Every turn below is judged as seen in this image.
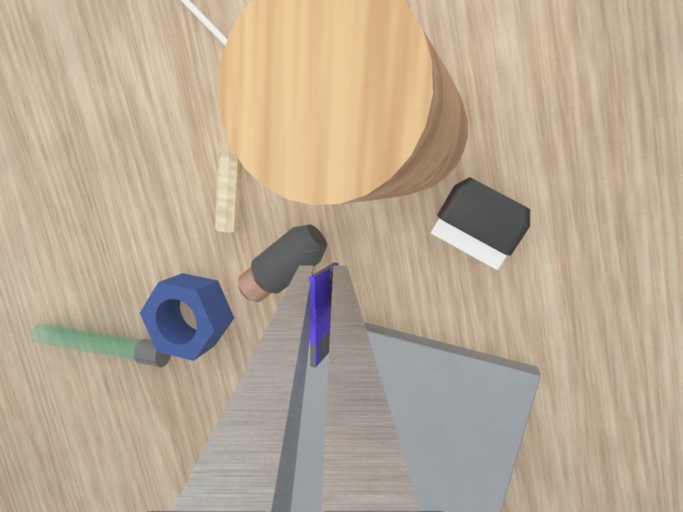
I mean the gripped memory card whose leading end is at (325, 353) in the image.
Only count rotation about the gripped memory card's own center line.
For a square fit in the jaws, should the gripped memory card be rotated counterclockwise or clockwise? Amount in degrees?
counterclockwise, 18.8°
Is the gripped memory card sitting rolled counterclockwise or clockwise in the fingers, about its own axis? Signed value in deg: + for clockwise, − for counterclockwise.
18.8
